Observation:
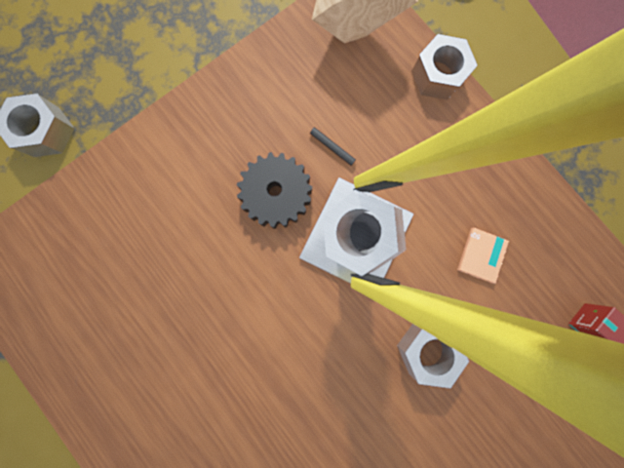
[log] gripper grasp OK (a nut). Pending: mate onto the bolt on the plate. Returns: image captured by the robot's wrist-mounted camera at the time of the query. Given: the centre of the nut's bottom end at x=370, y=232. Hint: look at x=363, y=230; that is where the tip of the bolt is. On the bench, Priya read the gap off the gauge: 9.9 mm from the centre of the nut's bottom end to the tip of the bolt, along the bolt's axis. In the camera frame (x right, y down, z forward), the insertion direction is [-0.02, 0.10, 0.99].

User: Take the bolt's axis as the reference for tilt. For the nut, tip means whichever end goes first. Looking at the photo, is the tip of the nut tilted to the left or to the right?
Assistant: To the right.
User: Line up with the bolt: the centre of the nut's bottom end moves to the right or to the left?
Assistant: Left
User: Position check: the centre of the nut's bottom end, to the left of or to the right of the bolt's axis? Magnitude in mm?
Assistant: Right, 2 mm
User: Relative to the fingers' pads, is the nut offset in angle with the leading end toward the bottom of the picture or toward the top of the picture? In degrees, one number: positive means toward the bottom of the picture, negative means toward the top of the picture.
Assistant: 0
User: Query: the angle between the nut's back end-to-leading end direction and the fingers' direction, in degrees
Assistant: 47°
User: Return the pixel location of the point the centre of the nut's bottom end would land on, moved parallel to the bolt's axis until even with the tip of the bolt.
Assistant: x=366, y=234
